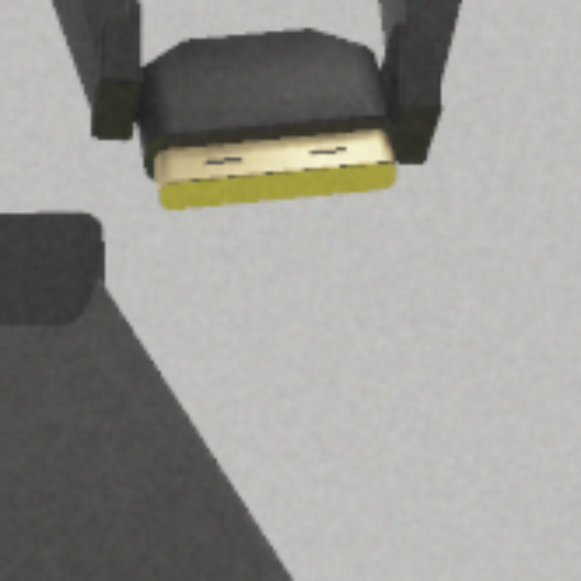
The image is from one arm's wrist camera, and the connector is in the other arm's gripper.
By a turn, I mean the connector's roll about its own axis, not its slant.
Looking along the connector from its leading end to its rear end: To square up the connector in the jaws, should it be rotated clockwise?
yes

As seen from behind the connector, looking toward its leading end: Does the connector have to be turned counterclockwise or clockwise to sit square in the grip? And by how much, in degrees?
7° counterclockwise

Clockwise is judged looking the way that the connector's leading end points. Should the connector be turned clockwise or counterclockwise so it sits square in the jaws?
counterclockwise
